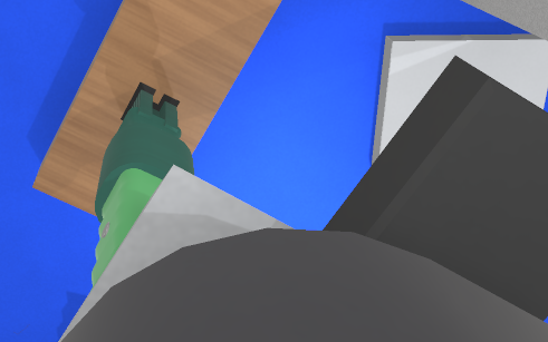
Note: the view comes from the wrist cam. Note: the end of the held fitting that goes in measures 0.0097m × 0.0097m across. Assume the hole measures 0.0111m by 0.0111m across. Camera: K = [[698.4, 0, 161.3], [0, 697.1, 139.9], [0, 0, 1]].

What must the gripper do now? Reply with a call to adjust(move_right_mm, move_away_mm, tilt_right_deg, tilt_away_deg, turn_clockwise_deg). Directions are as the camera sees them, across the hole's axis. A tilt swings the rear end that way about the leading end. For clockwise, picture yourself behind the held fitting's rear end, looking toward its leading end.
adjust(0.0, 0.1, 0, 0, 0)

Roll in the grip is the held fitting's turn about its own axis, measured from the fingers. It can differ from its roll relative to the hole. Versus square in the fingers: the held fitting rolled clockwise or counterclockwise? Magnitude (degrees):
counterclockwise, 3 deg

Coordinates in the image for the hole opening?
(150, 110)

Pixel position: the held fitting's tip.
(150, 114)

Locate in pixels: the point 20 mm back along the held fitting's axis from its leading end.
(148, 145)

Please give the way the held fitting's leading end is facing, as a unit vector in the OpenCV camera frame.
[0.00, -0.37, 0.93]

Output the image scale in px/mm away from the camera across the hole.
3.8

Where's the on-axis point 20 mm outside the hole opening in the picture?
(148, 140)

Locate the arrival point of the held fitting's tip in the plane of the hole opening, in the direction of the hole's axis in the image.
(150, 110)

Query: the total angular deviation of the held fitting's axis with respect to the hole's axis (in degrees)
0 deg
